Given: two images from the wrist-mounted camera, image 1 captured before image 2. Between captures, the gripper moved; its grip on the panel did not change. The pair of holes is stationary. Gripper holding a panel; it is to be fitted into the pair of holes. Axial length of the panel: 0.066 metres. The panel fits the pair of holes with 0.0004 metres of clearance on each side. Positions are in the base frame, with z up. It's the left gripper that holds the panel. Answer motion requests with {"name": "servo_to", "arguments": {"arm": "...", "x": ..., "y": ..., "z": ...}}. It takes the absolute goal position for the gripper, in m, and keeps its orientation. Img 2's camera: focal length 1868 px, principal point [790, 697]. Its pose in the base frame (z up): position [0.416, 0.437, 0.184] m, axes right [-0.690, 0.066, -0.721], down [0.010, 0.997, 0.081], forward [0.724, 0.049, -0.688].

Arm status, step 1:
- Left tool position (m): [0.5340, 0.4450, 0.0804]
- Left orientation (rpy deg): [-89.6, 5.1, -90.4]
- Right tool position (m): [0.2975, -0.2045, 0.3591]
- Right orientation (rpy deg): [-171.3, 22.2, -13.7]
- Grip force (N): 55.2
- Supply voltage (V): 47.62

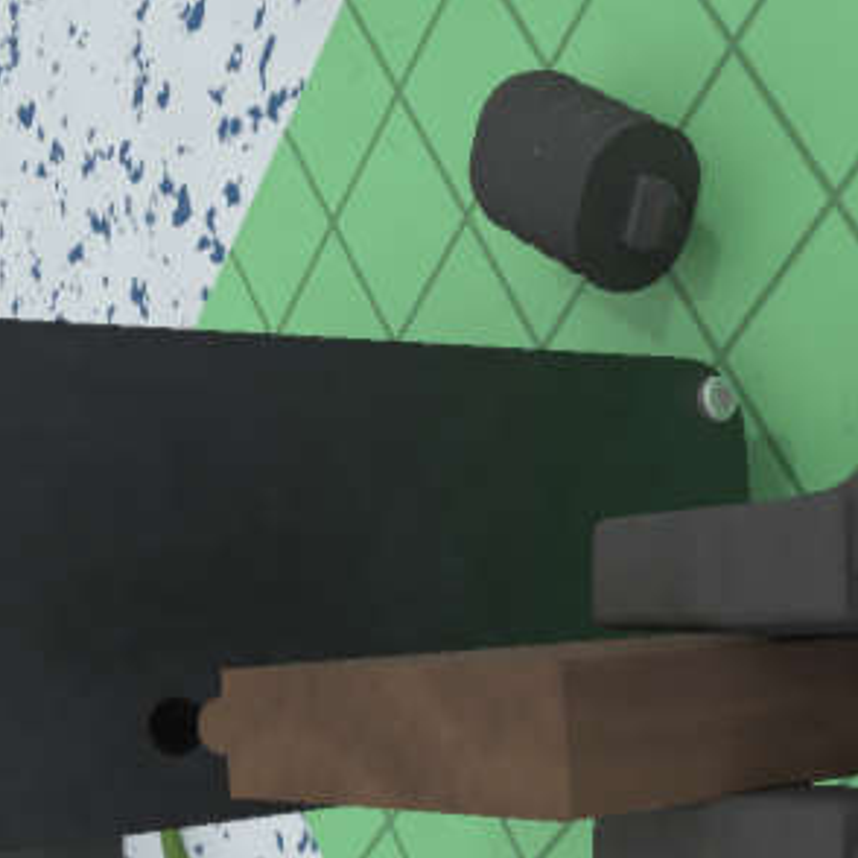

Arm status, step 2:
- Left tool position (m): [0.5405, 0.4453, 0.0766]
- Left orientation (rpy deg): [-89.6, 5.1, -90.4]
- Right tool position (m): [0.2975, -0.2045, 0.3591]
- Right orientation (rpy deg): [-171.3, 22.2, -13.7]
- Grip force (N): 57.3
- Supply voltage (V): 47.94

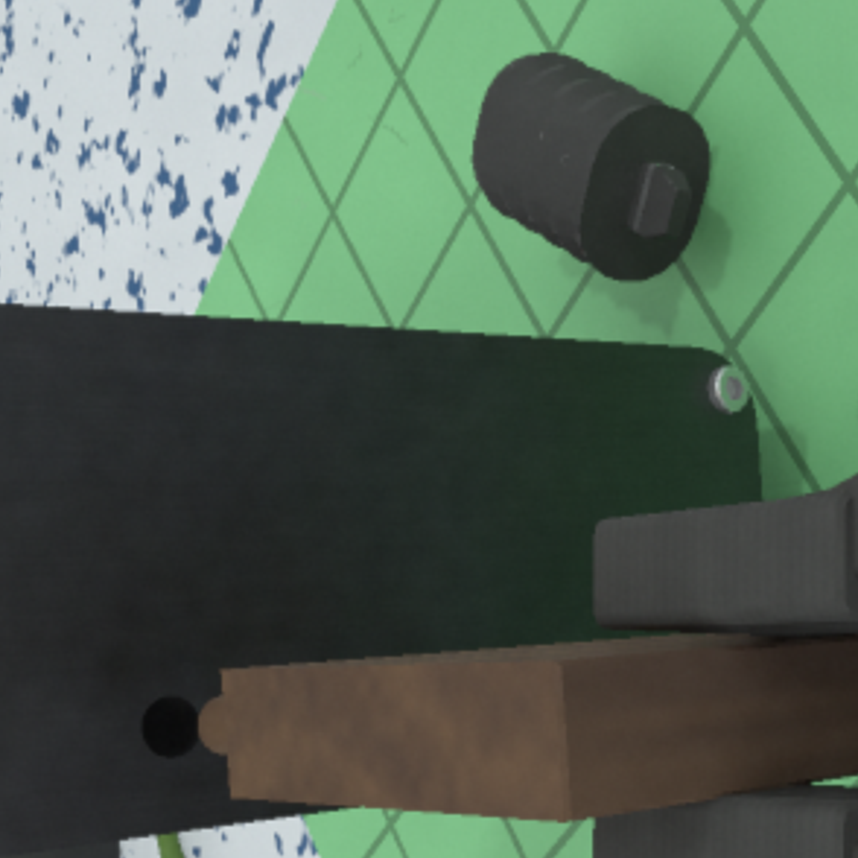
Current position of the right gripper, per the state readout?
[0.2975, -0.2045, 0.3591]
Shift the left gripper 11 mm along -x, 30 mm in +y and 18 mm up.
{"name": "servo_to", "arguments": {"arm": "left", "x": 0.5295, "y": 0.4753, "z": 0.0946}}
